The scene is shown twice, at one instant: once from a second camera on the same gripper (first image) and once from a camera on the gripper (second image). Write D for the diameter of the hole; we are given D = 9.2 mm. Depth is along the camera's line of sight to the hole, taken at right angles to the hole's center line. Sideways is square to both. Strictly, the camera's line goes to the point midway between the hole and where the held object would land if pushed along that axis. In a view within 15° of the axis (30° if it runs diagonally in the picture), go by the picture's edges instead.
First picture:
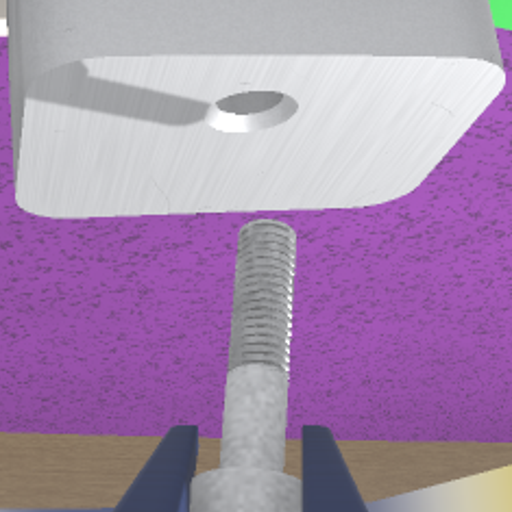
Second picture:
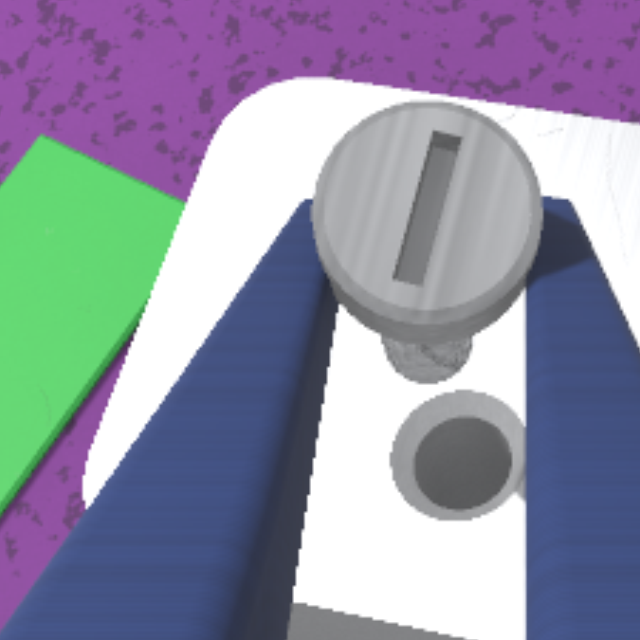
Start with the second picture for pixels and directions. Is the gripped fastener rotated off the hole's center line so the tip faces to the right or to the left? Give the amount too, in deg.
left, 4 degrees
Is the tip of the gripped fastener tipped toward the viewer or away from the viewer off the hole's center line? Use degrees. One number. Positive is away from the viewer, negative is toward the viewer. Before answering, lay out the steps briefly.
Tip at (427, 340)
30 mm back along its center line: (427, 261)
If it were straight, that would be at (359, 159)
The difference has a component of 108.3 px toward the viewer
At about 11.57 px/mm, that's 108.3 / 11.57 = 9.4 mm
Its back end leans asin(9.4 / 30) = 18° that way, so its tip points away from the viewer
Answer: 18
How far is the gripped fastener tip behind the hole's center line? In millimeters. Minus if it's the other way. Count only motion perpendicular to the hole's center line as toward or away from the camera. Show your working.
The second picture: tip at (427, 340), hole at (459, 454)
The first picture: tip at (267, 234), hole at (251, 112)
Let g be the gap along the axis, d the offset away from the second picture's camera, and s the offset to the right in the second picture
s ≈ 1.0 mm
In the second picture it looks 10.0 mm out along the axis: 0.43 g + 0.9 d - 0.01 s = 10.0
In the first picture it looks 16.7 mm out along the axis: 0.91 g + 0.4 d + 0.14 s = 16.7
Solving: g = 16.8 mm, d = 3.1 mm
Answer: 3.1
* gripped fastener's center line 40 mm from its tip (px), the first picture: (248, 510)
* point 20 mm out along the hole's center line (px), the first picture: (269, 248)
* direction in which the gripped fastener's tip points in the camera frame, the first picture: [0.04, -0.86, 0.50]
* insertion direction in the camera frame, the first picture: [-0.13, -0.96, 0.25]
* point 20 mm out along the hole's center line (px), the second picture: (422, 358)
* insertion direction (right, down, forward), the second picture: [0.13, 0.56, 0.82]
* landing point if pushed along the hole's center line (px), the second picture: (458, 422)
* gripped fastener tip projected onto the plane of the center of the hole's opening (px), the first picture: (252, 121)
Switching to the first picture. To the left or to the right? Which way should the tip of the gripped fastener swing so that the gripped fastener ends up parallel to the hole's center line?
left
